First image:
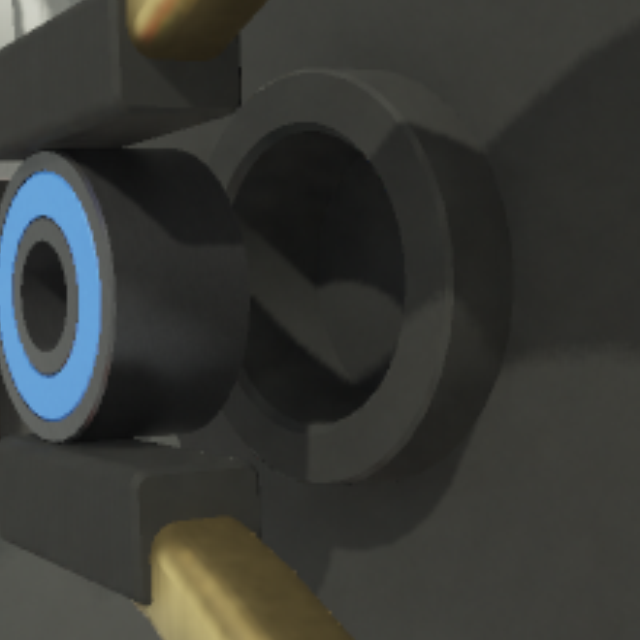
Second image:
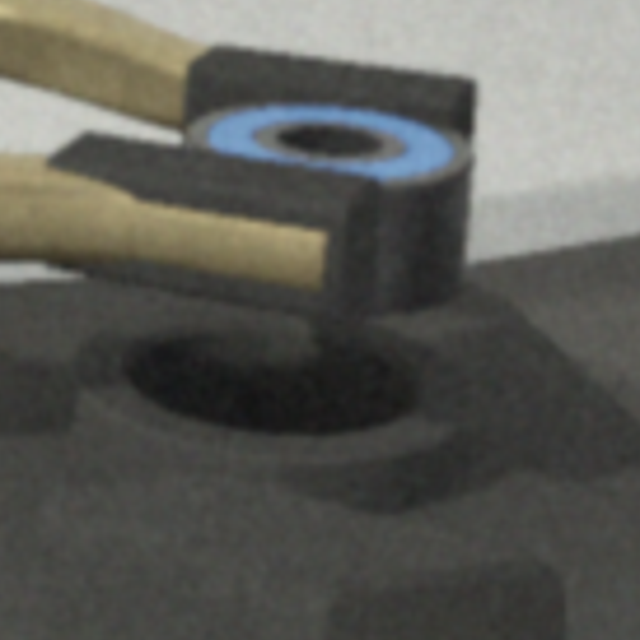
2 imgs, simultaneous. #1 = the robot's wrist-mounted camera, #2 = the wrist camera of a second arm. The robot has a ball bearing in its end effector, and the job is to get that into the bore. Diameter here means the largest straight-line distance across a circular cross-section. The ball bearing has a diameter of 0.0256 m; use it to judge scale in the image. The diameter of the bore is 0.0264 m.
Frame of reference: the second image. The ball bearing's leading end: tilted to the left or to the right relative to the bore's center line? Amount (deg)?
0 degrees
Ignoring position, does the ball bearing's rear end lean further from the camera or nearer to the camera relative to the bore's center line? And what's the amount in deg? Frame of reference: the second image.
0 degrees
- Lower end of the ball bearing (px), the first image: [167, 291]
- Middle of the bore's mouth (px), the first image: [295, 278]
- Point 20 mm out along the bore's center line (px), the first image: [94, 285]
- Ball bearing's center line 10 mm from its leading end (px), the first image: [65, 295]
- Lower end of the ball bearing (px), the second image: [320, 267]
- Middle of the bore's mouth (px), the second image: [271, 374]
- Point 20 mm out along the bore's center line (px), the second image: [286, 170]
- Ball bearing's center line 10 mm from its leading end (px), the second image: [328, 163]
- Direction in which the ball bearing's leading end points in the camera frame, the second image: [-0.02, 0.96, 0.28]
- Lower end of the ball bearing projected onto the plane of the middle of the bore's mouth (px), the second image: [311, 379]
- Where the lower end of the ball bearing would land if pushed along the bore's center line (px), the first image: [272, 287]
